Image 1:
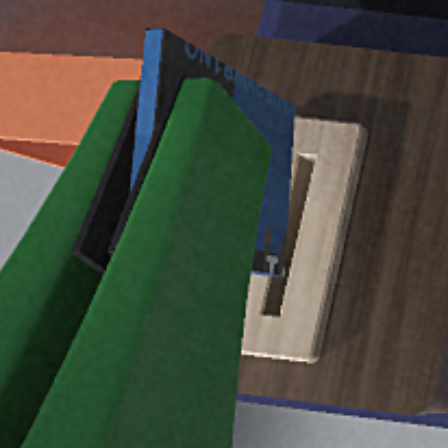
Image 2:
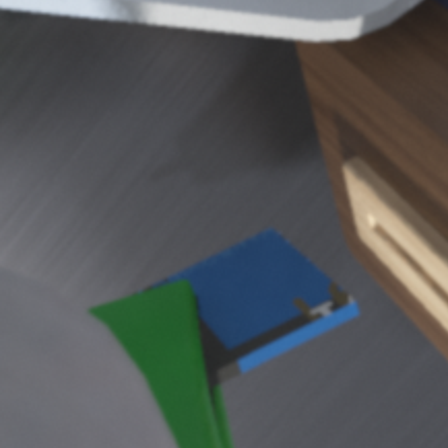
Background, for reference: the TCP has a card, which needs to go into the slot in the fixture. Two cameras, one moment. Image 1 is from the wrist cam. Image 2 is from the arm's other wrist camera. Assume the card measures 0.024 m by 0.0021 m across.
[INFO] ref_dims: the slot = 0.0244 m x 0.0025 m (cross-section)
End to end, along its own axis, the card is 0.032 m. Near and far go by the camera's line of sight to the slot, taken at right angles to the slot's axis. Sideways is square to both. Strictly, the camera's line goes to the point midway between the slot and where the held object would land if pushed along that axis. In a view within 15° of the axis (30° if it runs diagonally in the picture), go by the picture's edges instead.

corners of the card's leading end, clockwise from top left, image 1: [281, 106], [296, 106], [285, 276], [269, 276]
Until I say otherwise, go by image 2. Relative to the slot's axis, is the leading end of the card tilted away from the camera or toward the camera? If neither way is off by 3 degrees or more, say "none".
away
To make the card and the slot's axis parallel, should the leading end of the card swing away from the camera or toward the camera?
toward
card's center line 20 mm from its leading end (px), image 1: [205, 160]
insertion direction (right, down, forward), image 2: [0.89, -0.44, 0.07]
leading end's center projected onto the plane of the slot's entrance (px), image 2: [393, 227]
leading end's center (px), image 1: [283, 190]
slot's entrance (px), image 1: [289, 233]
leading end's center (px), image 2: [313, 267]
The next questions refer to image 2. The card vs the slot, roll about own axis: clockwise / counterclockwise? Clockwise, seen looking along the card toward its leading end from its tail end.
counterclockwise
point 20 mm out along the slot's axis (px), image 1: [213, 206]
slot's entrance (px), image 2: [415, 267]
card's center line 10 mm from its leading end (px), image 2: [248, 299]
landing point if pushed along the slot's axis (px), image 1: [323, 207]
